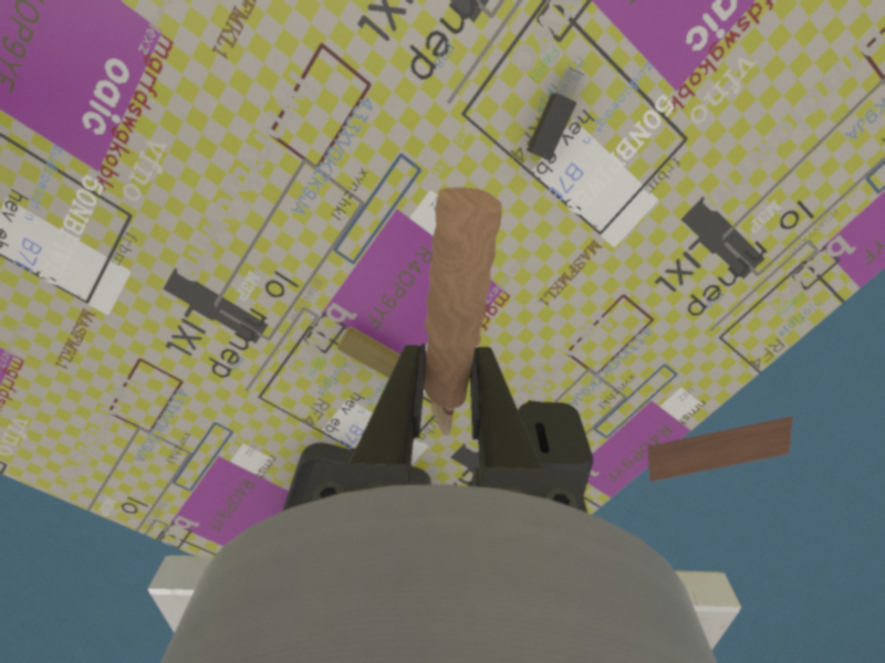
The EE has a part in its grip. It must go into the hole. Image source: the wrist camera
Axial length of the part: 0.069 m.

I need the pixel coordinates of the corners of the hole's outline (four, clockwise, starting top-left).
(534, 422), (543, 422), (550, 453), (540, 453)

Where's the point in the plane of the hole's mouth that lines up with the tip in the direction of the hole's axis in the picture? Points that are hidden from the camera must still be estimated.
(440, 436)

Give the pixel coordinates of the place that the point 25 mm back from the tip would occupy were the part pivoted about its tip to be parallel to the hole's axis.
(441, 354)

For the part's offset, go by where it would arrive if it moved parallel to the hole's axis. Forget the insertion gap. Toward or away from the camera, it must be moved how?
Away from the camera

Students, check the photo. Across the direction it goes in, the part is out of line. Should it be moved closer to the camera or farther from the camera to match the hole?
Farther

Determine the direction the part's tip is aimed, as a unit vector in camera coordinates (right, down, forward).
[-0.10, 0.84, 0.54]

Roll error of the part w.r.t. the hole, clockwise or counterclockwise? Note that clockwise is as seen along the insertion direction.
counterclockwise

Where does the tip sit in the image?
(440, 421)

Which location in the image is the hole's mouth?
(542, 437)

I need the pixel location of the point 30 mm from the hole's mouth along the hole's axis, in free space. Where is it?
(556, 360)

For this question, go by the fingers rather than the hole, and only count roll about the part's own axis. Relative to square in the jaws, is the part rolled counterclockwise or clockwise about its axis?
counterclockwise

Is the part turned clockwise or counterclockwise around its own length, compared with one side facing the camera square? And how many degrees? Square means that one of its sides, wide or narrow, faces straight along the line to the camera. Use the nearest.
24 degrees counterclockwise

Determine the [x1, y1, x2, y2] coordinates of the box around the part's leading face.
[430, 407, 450, 435]

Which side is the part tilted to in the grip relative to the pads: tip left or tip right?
left

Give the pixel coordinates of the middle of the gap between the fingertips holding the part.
(447, 354)

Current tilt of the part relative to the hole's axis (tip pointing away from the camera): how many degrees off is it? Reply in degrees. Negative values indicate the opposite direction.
-1

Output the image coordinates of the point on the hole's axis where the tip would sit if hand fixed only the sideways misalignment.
(544, 422)
